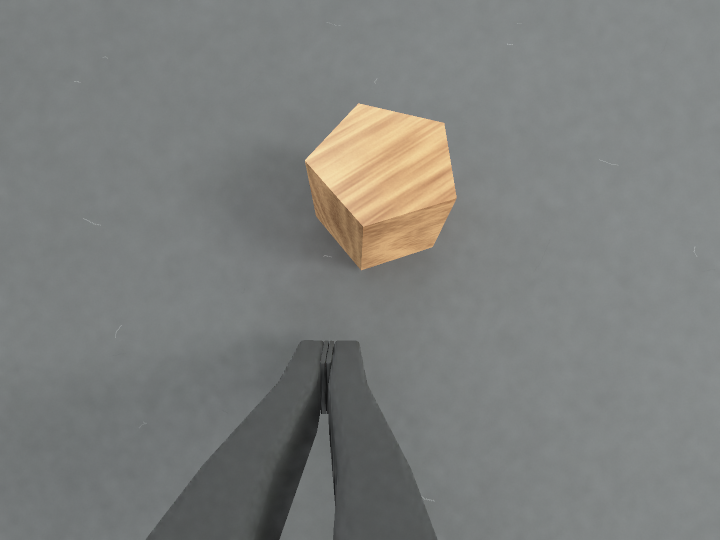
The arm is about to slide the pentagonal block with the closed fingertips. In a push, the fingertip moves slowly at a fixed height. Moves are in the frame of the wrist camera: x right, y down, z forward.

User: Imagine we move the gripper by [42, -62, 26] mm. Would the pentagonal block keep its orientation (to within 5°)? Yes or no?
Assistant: No

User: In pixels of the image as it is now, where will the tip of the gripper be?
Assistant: [431, 207]
